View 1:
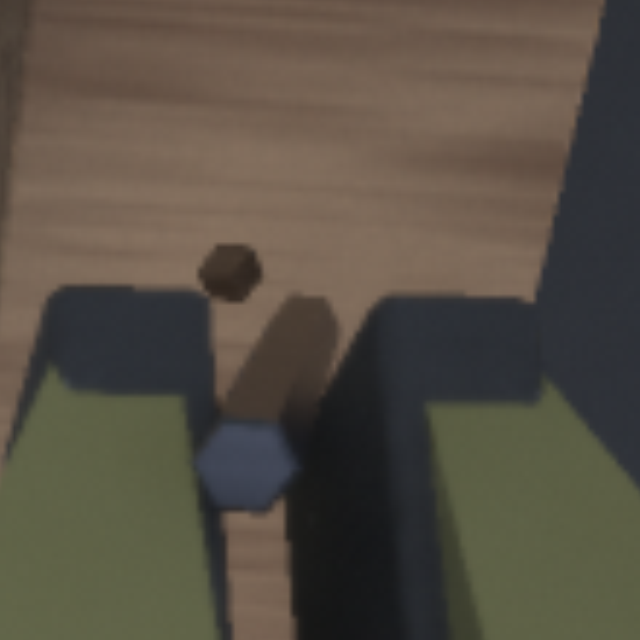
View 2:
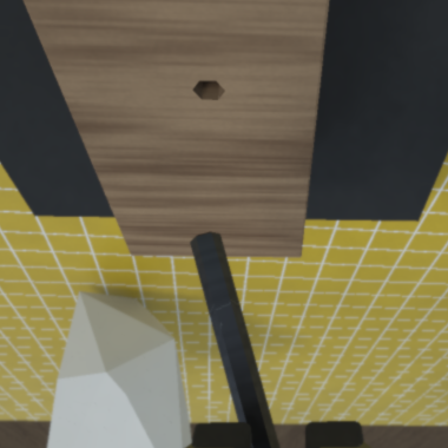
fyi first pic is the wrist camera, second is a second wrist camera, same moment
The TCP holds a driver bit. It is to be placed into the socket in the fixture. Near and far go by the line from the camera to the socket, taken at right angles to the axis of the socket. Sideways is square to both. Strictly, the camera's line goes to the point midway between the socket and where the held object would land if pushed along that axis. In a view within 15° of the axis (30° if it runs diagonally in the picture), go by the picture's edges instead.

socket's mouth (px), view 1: (230,273)
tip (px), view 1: (304,326)
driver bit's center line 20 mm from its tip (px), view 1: (285,369)
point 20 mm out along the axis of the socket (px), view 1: (289,382)
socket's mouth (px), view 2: (208,90)
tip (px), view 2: (204,236)
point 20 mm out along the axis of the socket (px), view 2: (201,211)
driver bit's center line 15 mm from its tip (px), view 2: (233,342)
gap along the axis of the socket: 21.5 mm
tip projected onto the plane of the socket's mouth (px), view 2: (211,109)
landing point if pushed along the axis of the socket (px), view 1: (239,215)
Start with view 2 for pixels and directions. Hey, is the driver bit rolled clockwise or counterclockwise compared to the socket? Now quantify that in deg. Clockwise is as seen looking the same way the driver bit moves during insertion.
3 degrees counterclockwise
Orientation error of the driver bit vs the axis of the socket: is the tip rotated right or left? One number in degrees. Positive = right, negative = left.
-18
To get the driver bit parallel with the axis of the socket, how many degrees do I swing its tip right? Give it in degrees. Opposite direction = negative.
18
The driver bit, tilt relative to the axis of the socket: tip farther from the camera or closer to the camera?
closer
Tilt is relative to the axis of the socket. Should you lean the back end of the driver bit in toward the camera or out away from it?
toward
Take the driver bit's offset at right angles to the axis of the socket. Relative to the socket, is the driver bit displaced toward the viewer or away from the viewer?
Away from the viewer
